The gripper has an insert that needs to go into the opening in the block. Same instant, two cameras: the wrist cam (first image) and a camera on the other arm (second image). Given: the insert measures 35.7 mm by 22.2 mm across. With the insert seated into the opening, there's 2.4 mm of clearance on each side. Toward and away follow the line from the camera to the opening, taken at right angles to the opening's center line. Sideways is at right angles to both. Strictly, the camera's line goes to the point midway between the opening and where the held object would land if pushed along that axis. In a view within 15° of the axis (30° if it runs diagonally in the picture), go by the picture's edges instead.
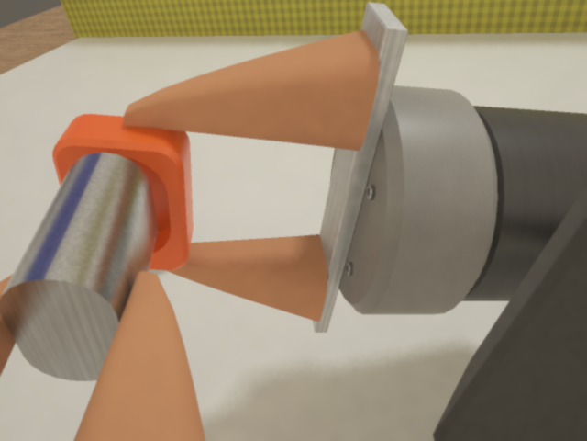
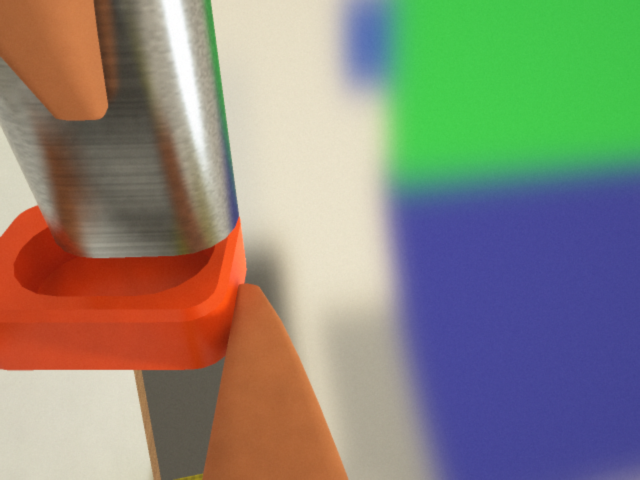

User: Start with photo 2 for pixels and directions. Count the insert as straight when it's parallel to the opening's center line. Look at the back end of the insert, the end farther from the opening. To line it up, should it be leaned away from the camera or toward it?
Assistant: Away
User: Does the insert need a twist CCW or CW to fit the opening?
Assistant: It needs a 3° twist CW.
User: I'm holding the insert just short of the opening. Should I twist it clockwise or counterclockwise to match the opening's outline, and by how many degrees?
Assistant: Clockwise, 3 degrees.
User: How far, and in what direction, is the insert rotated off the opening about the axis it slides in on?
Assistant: 3 degrees counterclockwise
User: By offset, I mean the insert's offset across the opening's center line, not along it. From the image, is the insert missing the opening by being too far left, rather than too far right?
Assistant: No
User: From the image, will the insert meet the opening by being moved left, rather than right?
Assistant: Yes
